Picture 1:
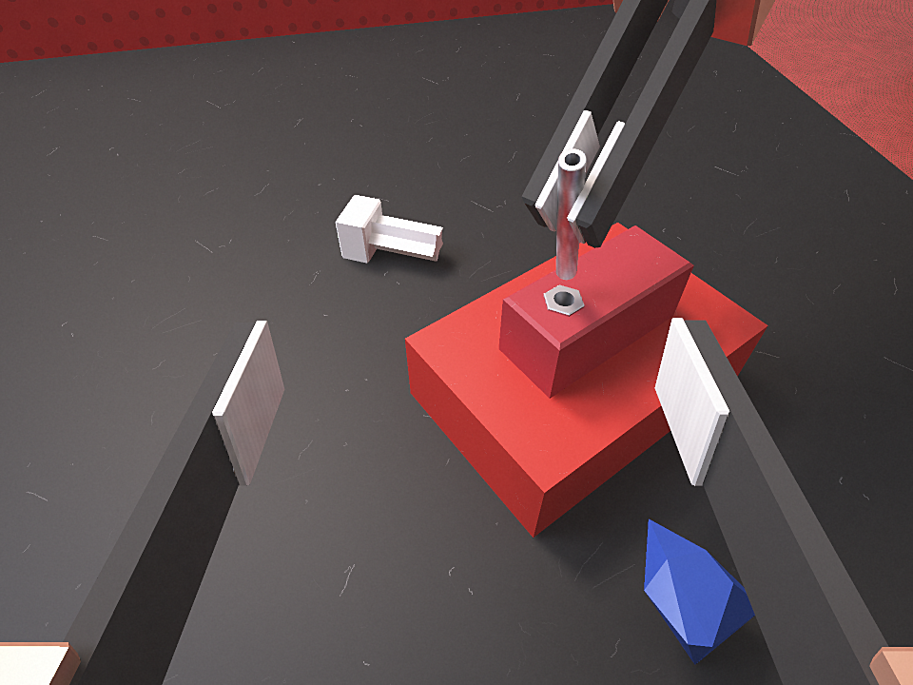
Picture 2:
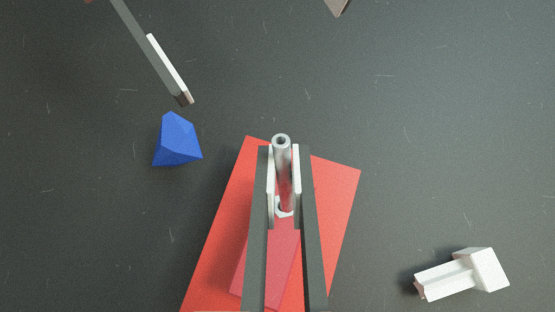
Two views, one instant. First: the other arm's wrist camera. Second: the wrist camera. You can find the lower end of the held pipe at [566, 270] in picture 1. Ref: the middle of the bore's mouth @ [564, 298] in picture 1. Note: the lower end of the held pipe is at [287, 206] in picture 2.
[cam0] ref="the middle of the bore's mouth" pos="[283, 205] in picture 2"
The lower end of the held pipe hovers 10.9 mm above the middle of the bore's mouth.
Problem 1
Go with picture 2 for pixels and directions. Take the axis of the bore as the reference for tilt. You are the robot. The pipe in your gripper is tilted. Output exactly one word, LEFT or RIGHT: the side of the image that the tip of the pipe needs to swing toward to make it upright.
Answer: LEFT

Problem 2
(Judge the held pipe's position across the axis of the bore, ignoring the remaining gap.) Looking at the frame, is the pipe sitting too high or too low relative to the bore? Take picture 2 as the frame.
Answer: Too low

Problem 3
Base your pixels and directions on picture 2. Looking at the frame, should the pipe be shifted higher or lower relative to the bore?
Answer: Higher

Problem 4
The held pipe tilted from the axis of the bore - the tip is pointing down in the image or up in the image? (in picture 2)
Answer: down

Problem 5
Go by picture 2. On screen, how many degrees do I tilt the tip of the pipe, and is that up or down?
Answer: 19°, up
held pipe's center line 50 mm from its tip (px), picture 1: [571, 177]
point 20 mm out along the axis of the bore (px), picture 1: [572, 256]
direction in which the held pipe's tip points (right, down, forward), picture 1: [0.14, 0.39, 0.91]
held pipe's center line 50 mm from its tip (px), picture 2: [281, 151]
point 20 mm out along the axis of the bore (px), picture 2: [283, 200]
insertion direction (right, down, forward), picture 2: [0.02, 0.28, 0.96]
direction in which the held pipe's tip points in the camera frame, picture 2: [0.07, 0.57, 0.82]
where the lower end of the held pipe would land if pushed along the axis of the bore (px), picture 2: [287, 209]
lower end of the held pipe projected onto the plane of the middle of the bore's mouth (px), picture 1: [562, 293]
